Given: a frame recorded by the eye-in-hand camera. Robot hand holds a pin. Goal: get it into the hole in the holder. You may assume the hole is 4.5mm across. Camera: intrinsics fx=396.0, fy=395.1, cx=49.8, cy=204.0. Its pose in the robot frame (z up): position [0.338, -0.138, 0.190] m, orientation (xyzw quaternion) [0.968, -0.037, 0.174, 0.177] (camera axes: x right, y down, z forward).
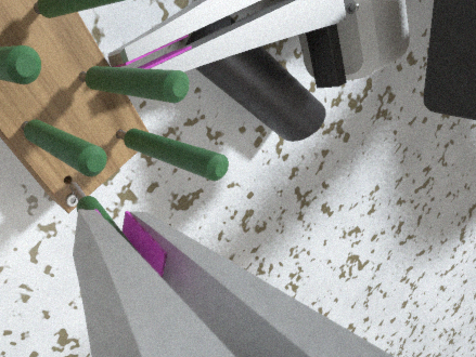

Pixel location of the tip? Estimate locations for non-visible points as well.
(71, 182)
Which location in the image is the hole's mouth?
(68, 180)
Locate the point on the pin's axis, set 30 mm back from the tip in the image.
(85, 203)
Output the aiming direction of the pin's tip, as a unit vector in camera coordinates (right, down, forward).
[-0.14, -0.34, 0.93]
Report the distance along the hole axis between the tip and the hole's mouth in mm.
0.2 mm
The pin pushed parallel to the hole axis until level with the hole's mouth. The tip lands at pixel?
(71, 182)
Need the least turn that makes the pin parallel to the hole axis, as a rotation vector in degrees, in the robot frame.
[1, 12, 0]
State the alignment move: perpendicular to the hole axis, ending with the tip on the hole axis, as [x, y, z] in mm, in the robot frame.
[-1.6, 1.4, 0.0]
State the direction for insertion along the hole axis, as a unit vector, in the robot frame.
[0.00, 0.00, -1.00]
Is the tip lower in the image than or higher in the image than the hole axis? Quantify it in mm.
Lower, 1.4 mm
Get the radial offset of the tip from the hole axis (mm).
2.1 mm
